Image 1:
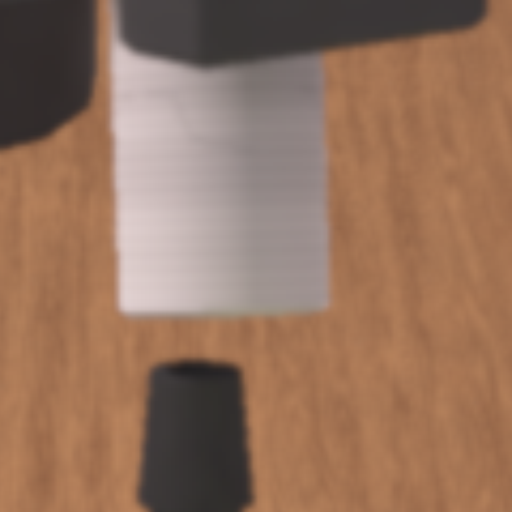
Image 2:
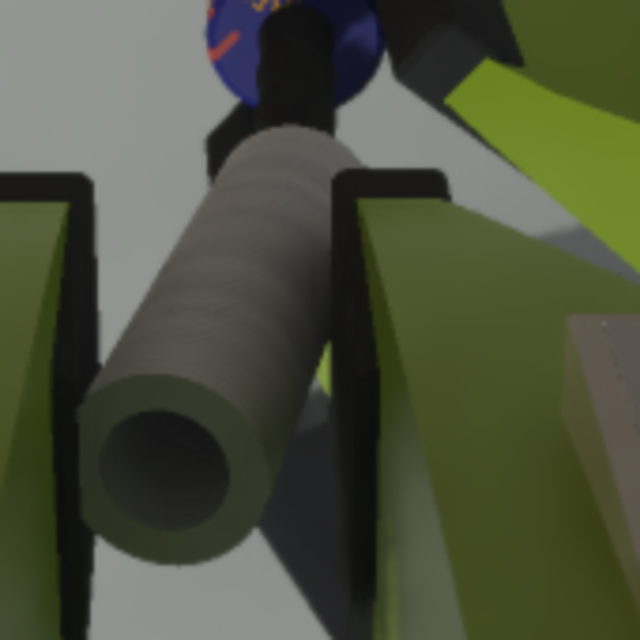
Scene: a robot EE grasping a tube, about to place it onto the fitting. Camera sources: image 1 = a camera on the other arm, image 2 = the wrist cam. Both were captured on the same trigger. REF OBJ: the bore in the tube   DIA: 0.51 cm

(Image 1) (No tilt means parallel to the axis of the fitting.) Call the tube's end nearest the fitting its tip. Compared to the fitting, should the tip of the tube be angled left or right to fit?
Left.

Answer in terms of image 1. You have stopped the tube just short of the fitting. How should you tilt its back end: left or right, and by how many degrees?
Right, 2°

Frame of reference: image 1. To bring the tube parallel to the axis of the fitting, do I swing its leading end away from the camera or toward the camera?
away

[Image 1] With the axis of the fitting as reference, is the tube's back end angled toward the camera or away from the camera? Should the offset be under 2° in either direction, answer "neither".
away

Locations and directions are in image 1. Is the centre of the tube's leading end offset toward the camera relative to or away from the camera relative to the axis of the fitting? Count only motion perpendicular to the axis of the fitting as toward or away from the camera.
away

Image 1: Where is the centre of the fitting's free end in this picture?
(195, 370)

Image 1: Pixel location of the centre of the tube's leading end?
(225, 313)

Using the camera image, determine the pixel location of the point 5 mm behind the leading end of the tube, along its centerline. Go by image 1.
(221, 185)

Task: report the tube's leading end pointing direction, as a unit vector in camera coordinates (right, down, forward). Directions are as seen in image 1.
[0.03, 0.99, 0.10]

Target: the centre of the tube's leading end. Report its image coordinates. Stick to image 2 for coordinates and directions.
(296, 199)

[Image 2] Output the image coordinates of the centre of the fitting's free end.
(294, 206)

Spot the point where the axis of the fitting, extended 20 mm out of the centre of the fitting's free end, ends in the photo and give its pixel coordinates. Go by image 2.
(293, 416)

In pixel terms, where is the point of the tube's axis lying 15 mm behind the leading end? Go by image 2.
(237, 320)

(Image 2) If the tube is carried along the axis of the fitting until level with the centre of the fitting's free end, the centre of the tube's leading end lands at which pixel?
(296, 181)

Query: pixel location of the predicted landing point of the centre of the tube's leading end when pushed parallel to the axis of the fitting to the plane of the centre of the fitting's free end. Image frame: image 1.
(224, 364)

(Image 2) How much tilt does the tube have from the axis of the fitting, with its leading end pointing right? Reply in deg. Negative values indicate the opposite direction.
10

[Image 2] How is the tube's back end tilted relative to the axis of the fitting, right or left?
left
